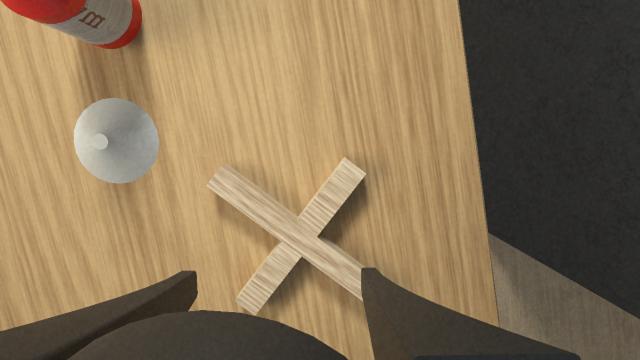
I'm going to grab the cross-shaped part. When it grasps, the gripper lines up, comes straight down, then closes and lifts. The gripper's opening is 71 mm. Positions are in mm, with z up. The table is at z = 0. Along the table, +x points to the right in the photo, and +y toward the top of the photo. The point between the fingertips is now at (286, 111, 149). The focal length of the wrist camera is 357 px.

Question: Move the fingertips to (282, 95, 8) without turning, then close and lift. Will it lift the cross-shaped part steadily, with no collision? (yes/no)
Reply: yes

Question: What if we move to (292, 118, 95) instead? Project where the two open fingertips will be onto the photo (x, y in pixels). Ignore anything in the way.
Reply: (239, 234) and (361, 232)

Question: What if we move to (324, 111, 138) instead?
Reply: (288, 273) and (442, 271)

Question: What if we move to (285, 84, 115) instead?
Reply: (220, 305) and (352, 303)

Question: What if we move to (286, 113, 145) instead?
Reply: (200, 275) and (360, 272)

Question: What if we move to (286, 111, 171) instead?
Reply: (176, 307) and (367, 304)

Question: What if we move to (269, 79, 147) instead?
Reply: (163, 350) and (321, 347)

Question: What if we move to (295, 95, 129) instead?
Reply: (231, 297) and (375, 295)
